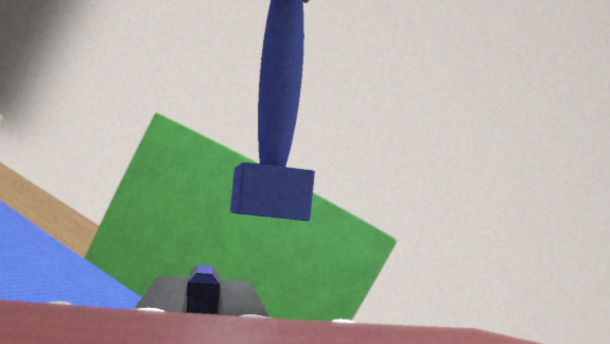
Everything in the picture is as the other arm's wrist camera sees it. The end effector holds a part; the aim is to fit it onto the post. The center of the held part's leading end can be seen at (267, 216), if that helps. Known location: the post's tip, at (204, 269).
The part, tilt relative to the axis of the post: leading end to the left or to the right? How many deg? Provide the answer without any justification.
1.3° left
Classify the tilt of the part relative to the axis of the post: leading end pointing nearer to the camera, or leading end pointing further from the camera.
nearer
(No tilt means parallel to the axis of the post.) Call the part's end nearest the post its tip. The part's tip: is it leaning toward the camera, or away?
toward
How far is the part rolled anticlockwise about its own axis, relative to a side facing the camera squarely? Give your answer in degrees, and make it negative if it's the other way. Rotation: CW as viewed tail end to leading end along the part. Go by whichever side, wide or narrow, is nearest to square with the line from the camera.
+9.5
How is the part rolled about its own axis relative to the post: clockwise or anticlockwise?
anticlockwise
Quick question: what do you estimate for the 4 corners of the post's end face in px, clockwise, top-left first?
(197, 265), (212, 265), (212, 273), (196, 272)
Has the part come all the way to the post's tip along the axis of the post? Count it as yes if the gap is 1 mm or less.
no
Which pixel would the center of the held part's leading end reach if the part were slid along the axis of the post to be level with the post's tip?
(262, 272)
